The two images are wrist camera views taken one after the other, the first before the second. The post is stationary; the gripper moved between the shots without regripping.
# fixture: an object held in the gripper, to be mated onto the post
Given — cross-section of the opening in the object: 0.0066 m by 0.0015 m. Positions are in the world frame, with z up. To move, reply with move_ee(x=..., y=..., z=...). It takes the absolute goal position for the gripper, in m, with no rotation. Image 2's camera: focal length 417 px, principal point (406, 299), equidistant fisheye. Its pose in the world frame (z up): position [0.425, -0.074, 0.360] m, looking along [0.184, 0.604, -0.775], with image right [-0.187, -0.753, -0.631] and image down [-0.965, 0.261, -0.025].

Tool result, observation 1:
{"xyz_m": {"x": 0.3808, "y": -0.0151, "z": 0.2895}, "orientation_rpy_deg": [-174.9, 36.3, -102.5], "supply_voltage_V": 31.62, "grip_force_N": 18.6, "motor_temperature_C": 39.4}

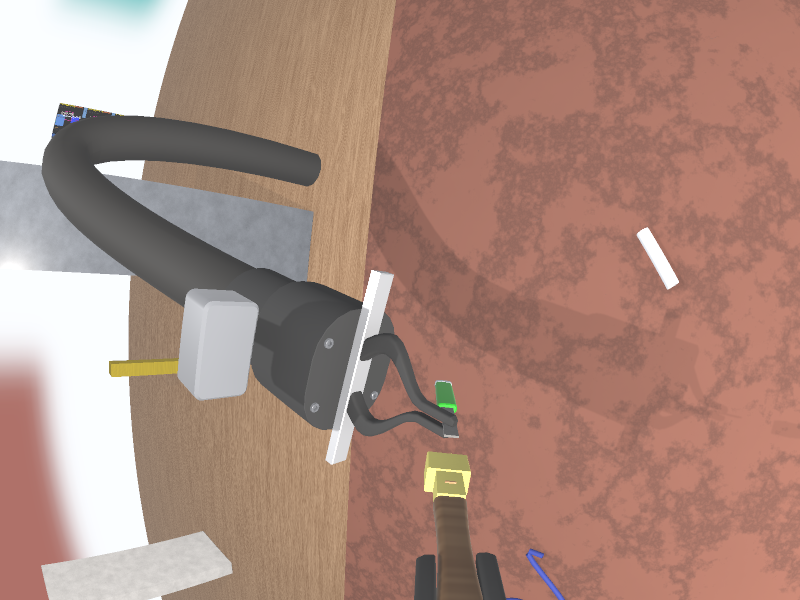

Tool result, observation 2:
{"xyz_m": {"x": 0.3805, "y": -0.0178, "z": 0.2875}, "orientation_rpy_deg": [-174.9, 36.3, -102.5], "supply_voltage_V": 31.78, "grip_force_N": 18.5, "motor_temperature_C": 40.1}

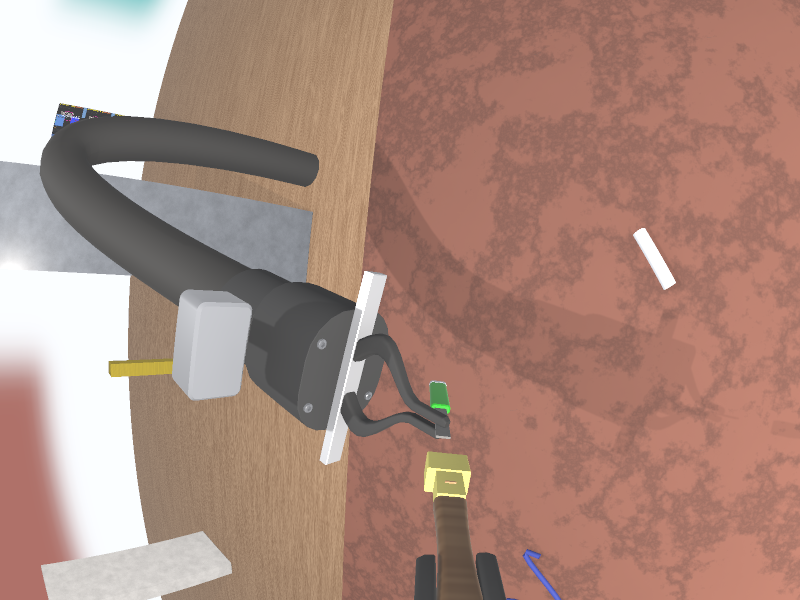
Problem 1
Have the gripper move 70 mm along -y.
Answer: move_ee(x=0.3805, y=-0.0878, z=0.2875)

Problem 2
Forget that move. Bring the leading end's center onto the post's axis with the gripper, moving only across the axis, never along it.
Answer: move_ee(x=0.3805, y=-0.0179, z=0.2874)

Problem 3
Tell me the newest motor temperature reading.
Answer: 40.1 C
